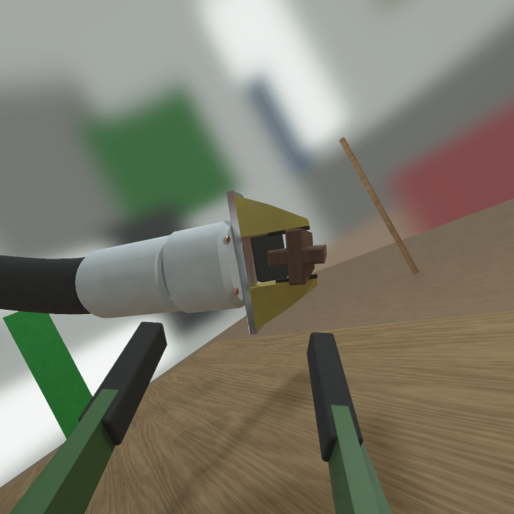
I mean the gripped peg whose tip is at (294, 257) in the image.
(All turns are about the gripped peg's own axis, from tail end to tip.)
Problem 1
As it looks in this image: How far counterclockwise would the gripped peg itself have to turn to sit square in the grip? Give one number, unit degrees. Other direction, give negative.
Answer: 5

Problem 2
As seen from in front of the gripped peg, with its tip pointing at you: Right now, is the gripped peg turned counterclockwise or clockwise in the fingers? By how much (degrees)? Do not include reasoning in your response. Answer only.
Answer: clockwise, 5 degrees

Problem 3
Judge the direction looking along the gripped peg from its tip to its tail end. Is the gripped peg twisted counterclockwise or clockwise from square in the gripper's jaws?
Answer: clockwise

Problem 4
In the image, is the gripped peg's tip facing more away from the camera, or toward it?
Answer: toward

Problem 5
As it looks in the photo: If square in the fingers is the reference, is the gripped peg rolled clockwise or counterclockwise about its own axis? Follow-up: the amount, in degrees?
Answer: clockwise, 5 degrees
